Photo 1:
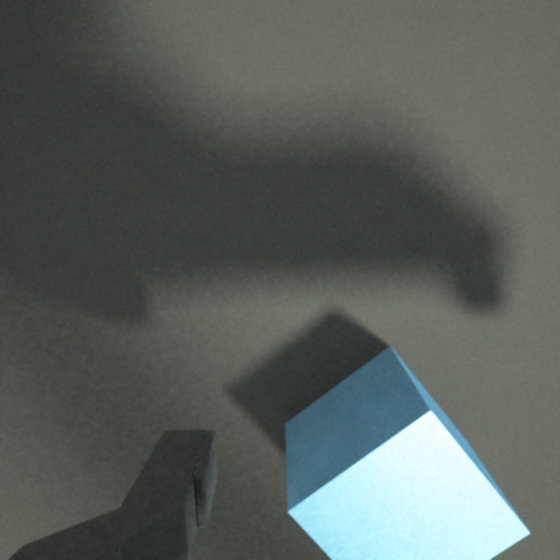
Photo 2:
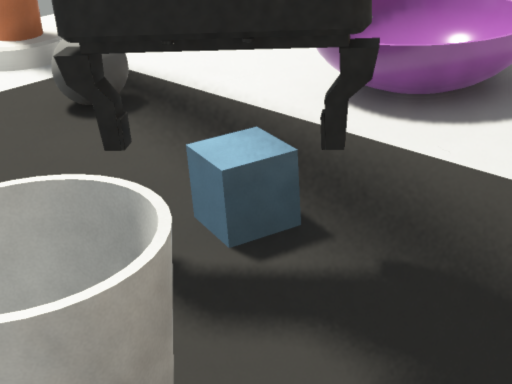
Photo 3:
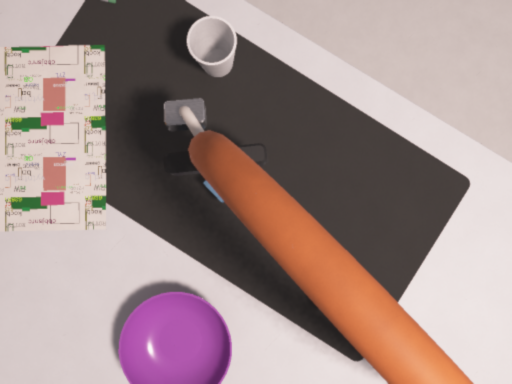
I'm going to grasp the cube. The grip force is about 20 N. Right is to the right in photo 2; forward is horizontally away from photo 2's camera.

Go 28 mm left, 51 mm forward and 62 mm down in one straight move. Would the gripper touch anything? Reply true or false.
true
